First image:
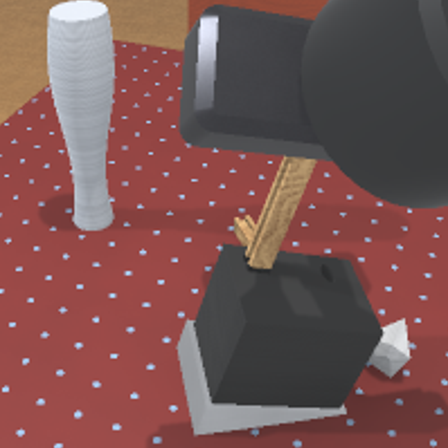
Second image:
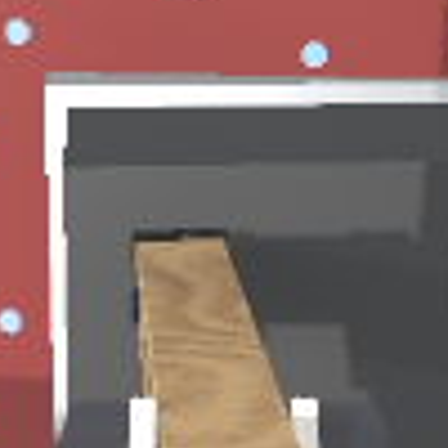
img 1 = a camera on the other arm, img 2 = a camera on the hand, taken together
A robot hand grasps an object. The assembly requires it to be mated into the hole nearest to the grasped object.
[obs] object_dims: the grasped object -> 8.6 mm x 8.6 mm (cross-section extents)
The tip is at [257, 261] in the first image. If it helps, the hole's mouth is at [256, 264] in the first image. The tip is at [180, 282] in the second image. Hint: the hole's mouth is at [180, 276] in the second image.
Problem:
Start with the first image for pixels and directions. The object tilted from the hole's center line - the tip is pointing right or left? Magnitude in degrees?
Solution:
Right, 0.1°
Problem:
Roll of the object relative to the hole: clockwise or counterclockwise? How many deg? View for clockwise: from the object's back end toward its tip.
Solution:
0.0°
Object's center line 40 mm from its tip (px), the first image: [291, 178]
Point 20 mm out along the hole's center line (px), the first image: [273, 225]
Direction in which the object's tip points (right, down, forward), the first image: [-0.33, 0.77, 0.55]
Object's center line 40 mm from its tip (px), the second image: [206, 398]
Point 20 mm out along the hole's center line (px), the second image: [192, 326]
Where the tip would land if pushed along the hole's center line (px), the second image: [179, 277]
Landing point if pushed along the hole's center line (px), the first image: [256, 265]
